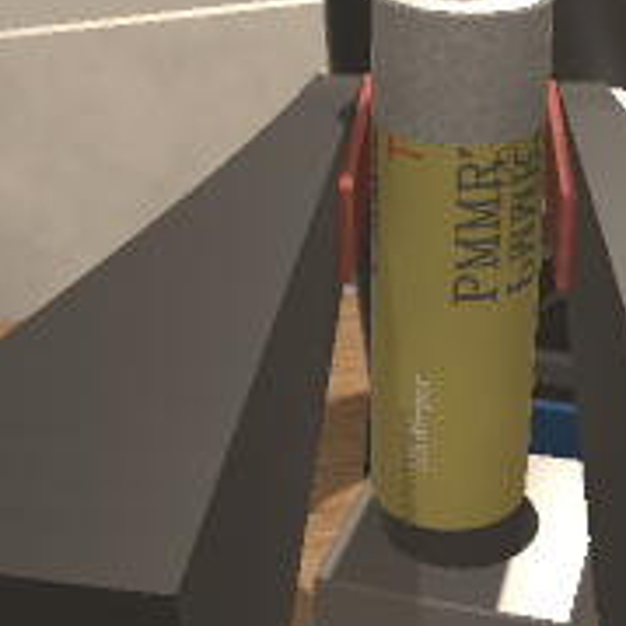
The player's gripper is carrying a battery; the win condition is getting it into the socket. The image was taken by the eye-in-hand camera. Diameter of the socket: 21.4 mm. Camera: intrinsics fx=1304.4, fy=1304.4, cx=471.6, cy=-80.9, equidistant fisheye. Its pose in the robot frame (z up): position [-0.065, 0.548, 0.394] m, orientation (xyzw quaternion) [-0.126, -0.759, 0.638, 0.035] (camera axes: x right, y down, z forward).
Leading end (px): [448, 484]
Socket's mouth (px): [459, 518]
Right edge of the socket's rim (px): [539, 520]
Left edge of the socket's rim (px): [379, 515]
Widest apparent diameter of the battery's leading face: 154 px
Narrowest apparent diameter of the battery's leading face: 90 px
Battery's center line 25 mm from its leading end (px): [453, 329]
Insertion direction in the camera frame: [-0.03, 0.98, 0.21]
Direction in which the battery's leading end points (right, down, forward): [-0.03, 0.98, 0.21]
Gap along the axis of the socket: 2.7 mm
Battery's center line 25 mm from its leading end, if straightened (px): [453, 329]
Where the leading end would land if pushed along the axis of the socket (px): [448, 500]
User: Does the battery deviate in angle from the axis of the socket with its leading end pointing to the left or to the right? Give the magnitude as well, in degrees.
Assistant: 0 degrees
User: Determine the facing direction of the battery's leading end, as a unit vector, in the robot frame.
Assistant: [0.13, -0.06, -0.99]
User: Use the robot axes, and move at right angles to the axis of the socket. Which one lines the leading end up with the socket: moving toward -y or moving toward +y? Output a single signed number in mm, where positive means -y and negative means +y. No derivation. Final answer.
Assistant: -4.4
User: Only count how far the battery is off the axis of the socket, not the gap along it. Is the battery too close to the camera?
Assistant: No.
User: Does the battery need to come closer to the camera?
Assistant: Yes.
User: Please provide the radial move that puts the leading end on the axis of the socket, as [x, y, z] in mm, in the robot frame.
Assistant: [-0.6, 4.4, -0.3]
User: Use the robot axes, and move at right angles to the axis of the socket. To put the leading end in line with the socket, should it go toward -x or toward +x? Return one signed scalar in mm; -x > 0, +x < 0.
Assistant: 0.6
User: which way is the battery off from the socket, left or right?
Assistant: left
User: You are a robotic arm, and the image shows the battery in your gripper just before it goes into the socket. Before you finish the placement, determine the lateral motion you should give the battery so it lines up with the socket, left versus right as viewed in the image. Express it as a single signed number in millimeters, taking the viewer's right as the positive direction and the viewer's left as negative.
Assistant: +1.6 mm
